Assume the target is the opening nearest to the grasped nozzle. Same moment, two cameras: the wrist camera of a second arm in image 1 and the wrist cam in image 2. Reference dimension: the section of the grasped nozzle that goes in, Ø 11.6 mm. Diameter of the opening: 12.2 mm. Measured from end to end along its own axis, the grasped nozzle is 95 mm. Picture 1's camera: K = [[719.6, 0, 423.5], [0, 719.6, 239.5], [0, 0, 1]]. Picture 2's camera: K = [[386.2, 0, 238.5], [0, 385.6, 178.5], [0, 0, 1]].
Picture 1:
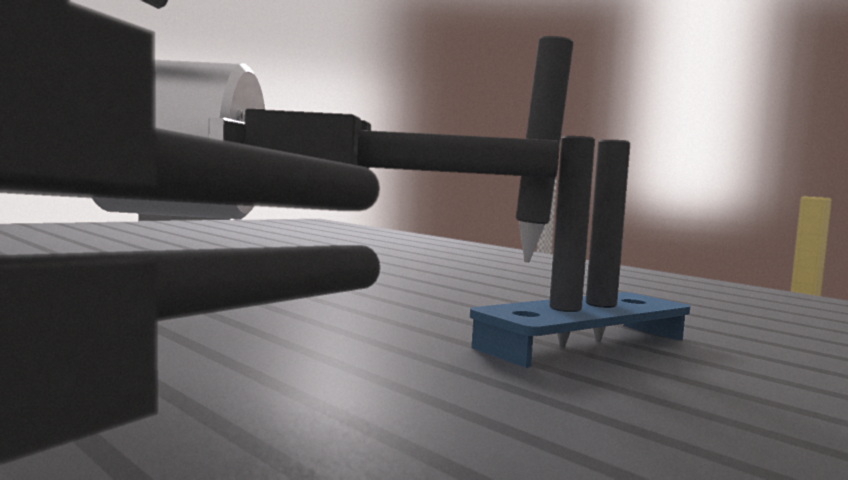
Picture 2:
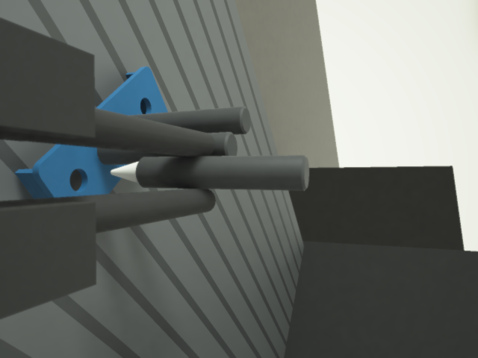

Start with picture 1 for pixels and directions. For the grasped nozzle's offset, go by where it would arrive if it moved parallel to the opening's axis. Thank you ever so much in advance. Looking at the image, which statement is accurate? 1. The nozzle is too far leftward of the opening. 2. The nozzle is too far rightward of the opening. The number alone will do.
1
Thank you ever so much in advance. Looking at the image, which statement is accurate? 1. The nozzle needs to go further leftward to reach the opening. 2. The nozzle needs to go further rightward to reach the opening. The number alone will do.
2
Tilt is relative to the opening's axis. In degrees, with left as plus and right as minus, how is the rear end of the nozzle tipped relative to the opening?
-3.5°
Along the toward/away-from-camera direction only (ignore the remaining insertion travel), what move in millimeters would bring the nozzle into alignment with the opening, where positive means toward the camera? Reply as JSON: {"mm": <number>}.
{"mm": 3.7}
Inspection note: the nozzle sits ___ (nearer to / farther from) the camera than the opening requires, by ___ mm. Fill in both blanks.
Farther from, 3.7 mm
